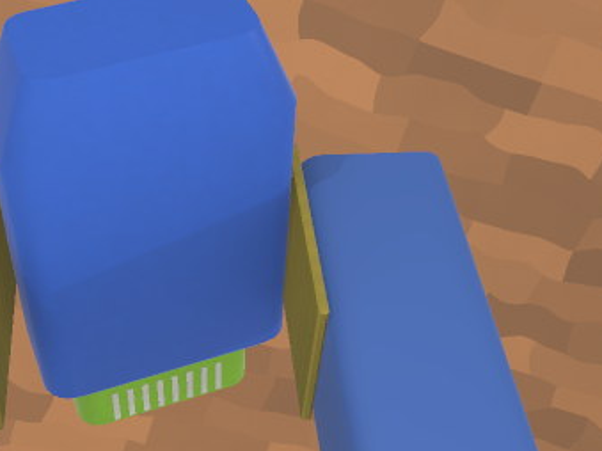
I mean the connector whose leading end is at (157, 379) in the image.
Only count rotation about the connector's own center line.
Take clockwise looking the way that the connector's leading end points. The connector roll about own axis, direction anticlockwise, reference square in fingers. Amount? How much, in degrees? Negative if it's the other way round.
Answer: 16.7
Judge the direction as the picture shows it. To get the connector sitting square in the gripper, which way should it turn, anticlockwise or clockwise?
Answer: Clockwise
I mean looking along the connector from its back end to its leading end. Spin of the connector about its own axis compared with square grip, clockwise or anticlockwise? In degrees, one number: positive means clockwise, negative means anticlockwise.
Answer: -16.7
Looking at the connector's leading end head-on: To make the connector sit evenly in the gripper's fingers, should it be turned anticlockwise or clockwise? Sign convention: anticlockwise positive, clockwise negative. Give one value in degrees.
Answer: 16.7
